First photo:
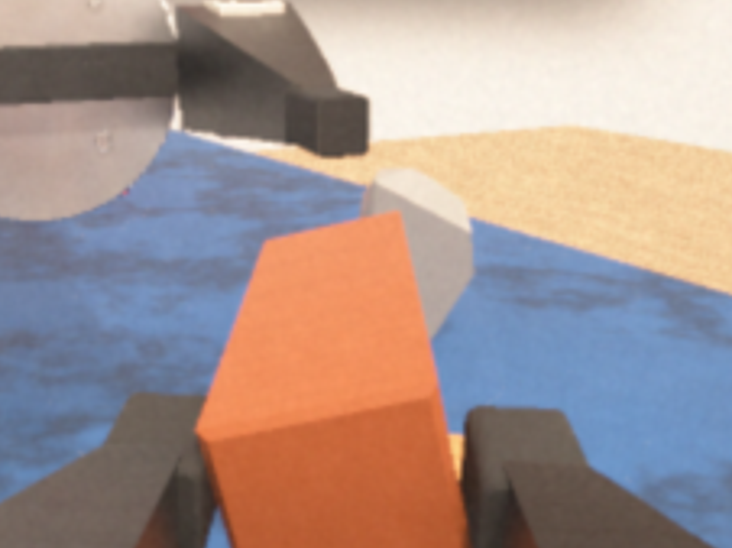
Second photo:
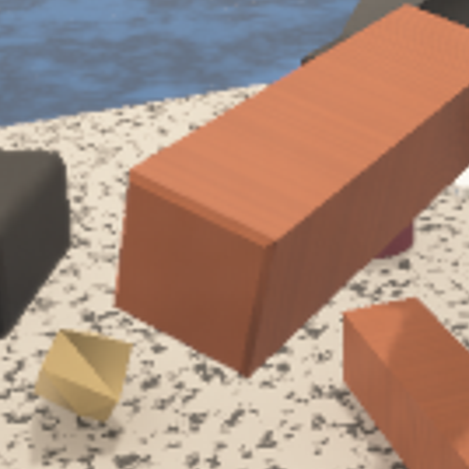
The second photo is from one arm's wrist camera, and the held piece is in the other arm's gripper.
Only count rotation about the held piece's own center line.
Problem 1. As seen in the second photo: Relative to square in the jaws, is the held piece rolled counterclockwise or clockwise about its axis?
clockwise
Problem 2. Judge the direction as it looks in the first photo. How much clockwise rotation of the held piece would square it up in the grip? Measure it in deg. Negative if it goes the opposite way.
15
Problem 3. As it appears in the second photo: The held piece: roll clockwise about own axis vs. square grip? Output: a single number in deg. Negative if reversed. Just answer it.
15
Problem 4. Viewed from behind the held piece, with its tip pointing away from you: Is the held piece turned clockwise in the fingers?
no
